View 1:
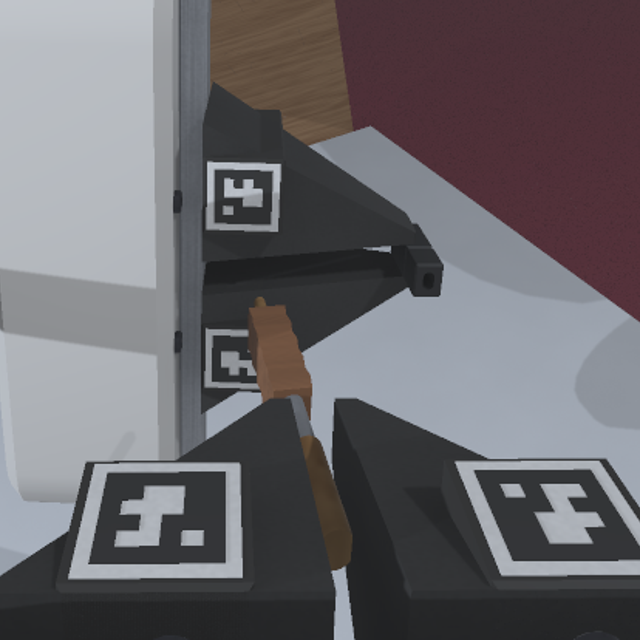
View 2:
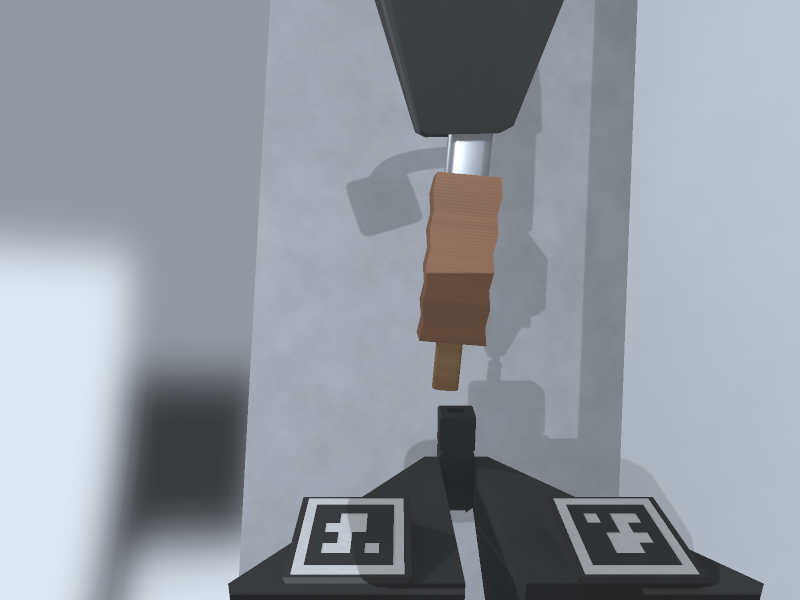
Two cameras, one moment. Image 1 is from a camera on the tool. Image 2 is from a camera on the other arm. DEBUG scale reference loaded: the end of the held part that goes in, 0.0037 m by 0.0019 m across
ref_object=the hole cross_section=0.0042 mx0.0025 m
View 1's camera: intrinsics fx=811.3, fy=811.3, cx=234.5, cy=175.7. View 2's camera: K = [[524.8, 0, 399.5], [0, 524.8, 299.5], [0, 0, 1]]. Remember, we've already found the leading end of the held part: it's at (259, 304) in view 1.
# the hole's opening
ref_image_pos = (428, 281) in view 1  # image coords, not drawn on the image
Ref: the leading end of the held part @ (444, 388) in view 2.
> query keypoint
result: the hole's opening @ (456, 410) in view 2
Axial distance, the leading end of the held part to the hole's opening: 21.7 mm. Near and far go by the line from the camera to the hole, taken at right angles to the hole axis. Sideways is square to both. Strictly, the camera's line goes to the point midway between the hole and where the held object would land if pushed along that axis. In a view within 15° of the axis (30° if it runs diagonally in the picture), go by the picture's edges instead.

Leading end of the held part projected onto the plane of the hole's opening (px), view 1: (252, 254)
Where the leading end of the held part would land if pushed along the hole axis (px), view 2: (441, 523)
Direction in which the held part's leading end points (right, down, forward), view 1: [-0.15, -0.42, 0.90]

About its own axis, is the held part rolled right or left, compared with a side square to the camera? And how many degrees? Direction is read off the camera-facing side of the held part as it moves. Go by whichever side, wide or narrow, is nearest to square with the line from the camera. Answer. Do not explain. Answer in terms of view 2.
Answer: Right, 8°

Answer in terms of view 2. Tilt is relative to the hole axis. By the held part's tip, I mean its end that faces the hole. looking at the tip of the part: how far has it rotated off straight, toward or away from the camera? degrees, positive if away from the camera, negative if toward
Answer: -7°

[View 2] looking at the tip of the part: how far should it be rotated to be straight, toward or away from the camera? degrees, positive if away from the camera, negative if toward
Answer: +7°
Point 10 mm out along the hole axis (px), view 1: (441, 303)
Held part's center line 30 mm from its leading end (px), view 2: (466, 170)
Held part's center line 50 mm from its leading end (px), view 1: (325, 517)

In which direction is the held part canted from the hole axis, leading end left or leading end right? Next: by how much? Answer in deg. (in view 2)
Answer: Left, 4°

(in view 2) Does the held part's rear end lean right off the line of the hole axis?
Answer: Yes

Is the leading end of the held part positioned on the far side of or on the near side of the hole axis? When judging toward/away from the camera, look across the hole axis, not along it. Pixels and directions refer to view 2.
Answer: Near side
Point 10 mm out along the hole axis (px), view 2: (457, 367)

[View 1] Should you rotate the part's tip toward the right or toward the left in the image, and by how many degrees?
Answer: Toward the right, 4°

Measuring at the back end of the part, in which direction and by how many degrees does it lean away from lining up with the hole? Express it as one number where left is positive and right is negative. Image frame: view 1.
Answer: -4°
